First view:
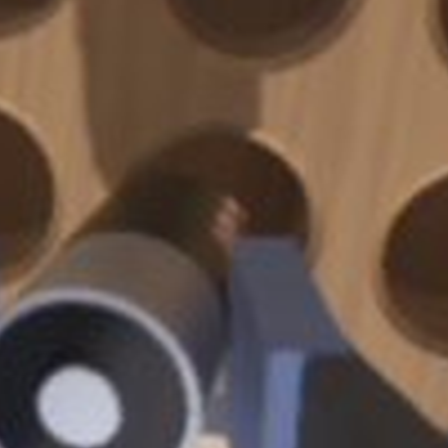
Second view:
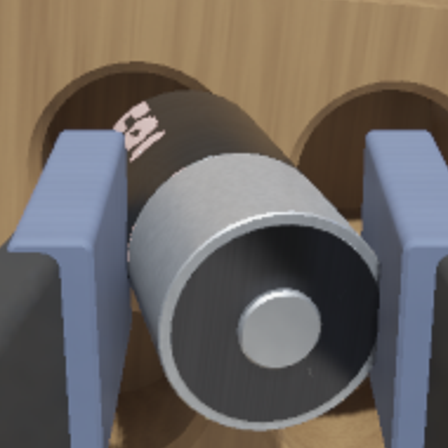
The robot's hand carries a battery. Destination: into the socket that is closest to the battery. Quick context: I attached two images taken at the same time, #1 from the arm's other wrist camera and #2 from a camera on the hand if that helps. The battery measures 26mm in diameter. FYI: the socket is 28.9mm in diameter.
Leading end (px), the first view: (169, 257)
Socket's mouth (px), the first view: (217, 227)
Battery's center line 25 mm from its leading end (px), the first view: (132, 319)
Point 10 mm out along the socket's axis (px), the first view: (215, 247)
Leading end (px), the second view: (183, 175)
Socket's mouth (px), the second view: (135, 166)
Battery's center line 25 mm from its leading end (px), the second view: (223, 239)
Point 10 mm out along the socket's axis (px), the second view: (138, 188)
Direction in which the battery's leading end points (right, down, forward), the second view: [-0.24, -0.35, 0.90]
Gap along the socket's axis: 10.2 mm
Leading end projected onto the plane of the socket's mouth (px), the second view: (178, 153)
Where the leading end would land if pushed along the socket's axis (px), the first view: (173, 236)
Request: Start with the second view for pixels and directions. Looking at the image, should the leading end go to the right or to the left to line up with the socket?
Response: Left
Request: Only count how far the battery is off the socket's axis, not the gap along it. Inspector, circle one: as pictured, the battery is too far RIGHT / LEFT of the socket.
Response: Right
